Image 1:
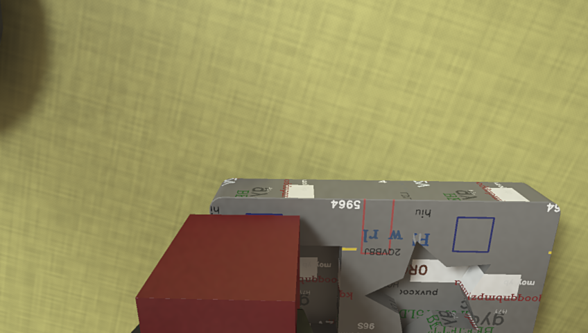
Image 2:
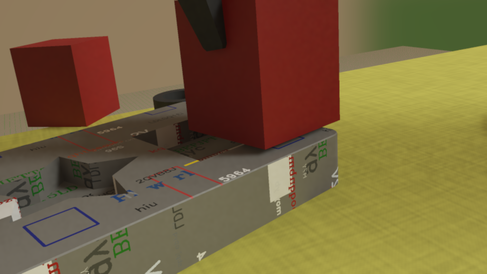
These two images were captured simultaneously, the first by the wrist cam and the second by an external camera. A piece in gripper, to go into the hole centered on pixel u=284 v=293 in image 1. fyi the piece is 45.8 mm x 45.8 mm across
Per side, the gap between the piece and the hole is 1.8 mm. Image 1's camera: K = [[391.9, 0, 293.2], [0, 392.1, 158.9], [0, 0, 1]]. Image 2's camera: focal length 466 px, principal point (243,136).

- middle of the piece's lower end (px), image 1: (246,262)
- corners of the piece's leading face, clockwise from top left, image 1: (189,214), (299,215), (299,308), (198,305)
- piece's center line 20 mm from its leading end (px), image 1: (238,292)
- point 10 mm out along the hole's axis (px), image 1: (283,308)
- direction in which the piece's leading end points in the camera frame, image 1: [0.04, -0.31, 0.95]
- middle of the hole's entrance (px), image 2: (210,131)
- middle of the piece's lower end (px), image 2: (263,124)
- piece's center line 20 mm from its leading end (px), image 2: (260,78)
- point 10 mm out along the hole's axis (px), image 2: (208,109)
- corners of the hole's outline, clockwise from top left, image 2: (131,136), (217,110), (291,126), (200,161)
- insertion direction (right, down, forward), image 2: [0.08, 0.95, 0.31]
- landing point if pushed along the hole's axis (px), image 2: (264,128)
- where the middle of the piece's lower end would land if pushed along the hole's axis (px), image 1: (247,260)
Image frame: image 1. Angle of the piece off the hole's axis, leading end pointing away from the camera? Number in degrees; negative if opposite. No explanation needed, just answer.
-1
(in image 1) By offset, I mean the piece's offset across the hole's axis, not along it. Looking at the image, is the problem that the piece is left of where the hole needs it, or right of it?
It's left of it.
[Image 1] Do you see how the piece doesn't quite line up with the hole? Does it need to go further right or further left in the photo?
It needs to go further right.
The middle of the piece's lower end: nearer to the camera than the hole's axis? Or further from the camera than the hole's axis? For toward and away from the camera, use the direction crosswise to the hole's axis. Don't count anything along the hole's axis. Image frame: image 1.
nearer
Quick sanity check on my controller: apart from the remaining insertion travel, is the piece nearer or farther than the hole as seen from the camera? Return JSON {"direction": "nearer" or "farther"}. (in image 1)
{"direction": "nearer"}
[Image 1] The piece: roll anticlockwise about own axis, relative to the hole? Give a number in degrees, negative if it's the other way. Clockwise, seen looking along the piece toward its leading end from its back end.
1
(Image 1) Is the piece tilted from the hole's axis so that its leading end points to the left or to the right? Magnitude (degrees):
1° right
